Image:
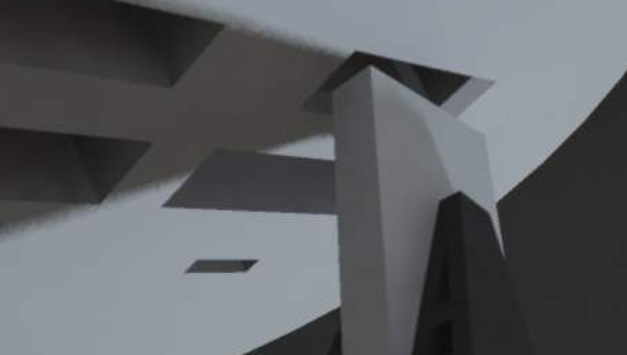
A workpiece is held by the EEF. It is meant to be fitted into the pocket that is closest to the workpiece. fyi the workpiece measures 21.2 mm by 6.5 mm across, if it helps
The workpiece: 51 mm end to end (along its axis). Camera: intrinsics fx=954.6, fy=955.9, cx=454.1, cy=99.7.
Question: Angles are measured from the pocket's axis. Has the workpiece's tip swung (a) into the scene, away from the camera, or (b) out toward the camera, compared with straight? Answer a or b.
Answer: a
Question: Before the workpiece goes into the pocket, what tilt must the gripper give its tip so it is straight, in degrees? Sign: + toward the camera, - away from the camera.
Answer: +11°
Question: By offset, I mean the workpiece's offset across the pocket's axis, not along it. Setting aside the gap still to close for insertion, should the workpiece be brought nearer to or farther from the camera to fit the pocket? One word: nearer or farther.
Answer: farther
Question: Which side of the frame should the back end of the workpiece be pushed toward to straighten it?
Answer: Right
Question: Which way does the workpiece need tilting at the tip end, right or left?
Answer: Left
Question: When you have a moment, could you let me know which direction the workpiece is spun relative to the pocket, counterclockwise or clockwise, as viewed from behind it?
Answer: Clockwise
